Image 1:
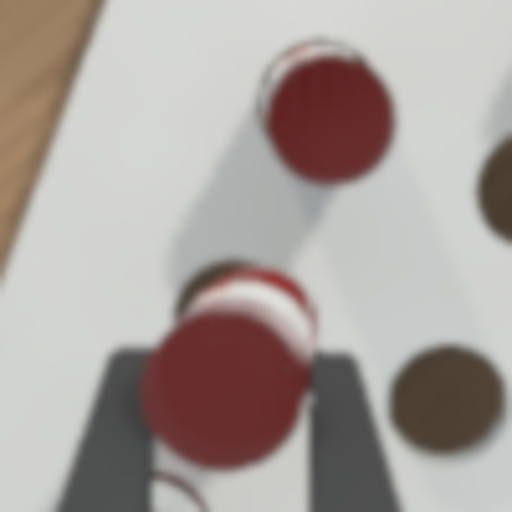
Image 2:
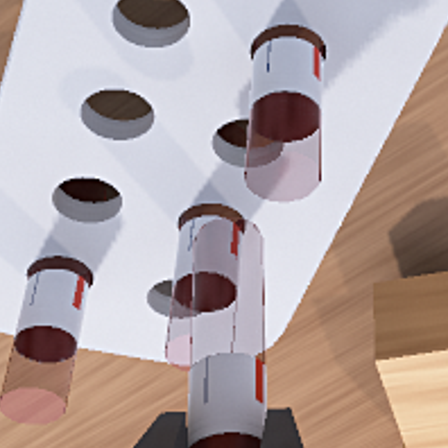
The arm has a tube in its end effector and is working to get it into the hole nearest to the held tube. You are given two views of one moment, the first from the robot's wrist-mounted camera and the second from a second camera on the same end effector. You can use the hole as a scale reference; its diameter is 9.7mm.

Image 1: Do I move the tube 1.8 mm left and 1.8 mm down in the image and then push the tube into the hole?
Not yet. Swing the tube's rear end 3° right and 4° down in the image, pivoting on its tip. Then make that move, and slide it straight in.
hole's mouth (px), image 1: (233, 321)
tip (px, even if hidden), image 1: (258, 327)
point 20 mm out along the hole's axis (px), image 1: (232, 367)
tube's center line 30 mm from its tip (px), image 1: (231, 376)
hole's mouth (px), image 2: (247, 143)
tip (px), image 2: (228, 235)
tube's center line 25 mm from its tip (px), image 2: (227, 427)
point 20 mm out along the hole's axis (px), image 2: (238, 268)
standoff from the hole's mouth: 13.7 mm
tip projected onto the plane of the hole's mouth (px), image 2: (235, 153)
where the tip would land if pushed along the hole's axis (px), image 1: (257, 298)
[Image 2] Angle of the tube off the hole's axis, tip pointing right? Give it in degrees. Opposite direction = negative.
-4
